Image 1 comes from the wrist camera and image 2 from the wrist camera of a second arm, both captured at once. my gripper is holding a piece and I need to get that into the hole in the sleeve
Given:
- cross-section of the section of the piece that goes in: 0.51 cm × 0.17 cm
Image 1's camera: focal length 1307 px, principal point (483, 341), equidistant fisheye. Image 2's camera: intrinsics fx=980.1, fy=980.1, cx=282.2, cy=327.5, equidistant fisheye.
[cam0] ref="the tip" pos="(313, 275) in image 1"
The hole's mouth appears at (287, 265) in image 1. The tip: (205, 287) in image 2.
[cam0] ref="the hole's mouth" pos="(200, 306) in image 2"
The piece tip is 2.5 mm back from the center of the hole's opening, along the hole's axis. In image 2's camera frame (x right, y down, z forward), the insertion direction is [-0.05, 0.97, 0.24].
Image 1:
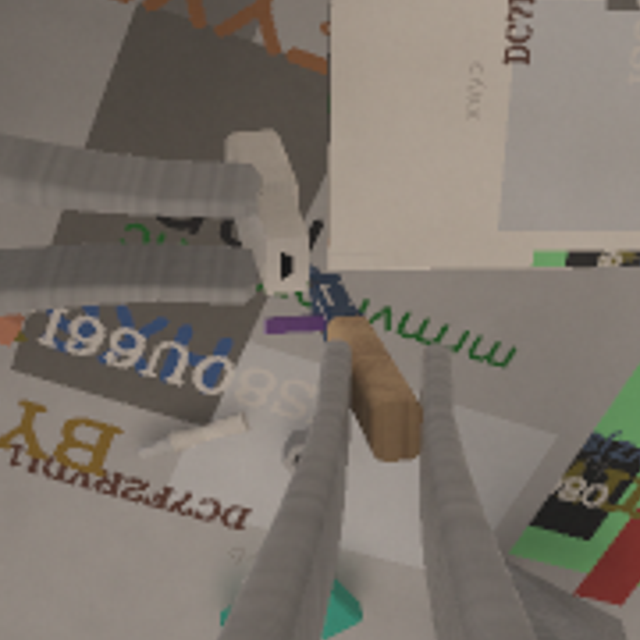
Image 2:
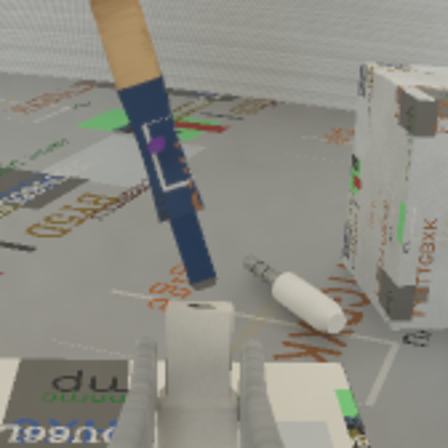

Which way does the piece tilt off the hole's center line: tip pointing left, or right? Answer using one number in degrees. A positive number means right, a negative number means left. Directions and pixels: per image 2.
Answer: +19.1

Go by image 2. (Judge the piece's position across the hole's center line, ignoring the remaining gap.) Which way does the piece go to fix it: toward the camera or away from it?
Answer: Toward the camera, 4.3 mm.

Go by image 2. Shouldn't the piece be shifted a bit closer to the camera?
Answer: Yes

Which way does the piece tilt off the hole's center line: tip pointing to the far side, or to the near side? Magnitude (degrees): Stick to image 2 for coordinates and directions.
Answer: 4.5 degrees to the far side

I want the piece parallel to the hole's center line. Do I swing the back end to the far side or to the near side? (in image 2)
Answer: Far side

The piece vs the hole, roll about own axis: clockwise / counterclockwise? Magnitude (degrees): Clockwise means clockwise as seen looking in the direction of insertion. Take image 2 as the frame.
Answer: Unclear from this view: somewhere between 10.0 degrees clockwise and 20.0 degrees counterclockwise. A closer look or another angle would help.
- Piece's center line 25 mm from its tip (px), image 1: (335, 315)
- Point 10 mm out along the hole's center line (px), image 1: (298, 297)
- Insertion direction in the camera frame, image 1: [-0.31, -0.59, 0.75]
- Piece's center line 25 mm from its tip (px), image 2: (163, 157)
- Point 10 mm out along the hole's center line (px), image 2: (201, 250)
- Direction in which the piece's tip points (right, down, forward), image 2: [0.28, 0.90, 0.33]
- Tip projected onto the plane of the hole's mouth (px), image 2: (205, 301)
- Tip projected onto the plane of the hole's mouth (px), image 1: (310, 268)
